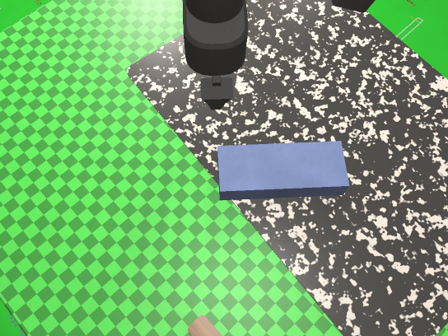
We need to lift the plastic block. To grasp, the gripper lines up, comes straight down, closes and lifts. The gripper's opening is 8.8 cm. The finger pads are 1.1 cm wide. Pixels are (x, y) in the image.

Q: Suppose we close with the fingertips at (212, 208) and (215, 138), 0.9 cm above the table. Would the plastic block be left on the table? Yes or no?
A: Yes
